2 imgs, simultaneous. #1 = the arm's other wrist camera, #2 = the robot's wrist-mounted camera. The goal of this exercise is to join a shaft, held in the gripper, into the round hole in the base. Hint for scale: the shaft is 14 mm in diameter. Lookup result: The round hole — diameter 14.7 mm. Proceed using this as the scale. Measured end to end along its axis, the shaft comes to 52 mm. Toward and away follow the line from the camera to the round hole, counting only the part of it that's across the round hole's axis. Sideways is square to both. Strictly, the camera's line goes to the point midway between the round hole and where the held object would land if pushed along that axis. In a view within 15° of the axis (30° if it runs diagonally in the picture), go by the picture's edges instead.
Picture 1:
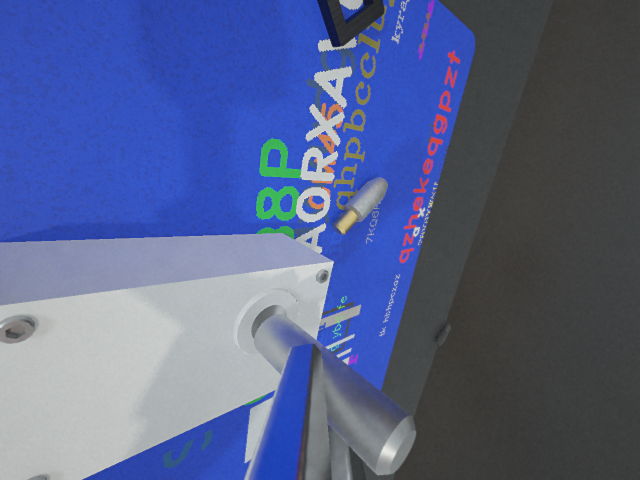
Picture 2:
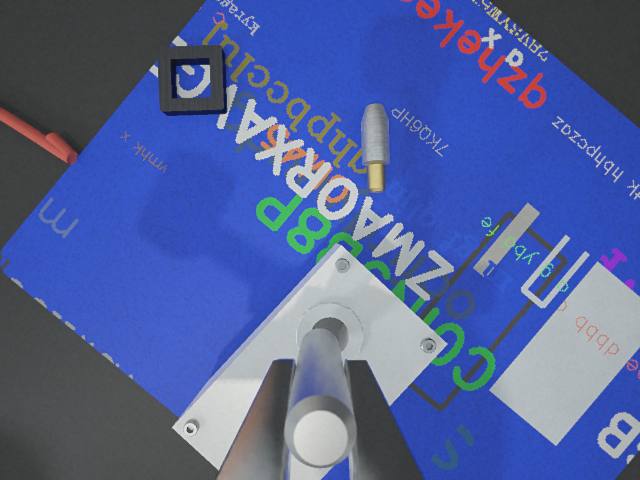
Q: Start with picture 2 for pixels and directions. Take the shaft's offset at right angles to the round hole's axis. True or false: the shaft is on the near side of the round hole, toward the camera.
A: False
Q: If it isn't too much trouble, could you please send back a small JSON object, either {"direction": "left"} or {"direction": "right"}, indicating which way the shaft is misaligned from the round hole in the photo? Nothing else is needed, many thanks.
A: {"direction": "left"}
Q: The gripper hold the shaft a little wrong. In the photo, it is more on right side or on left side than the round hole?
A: Left side
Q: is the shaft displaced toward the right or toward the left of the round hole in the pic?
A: toward the left
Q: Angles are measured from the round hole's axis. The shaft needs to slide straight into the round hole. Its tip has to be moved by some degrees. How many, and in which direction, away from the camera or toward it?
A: 2 degrees, toward the camera.
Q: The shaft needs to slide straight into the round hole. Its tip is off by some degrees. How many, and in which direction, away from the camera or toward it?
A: 2 degrees, away from the camera.
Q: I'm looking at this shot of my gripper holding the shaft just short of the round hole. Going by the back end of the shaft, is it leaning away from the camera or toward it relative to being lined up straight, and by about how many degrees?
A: Toward the camera, 2°
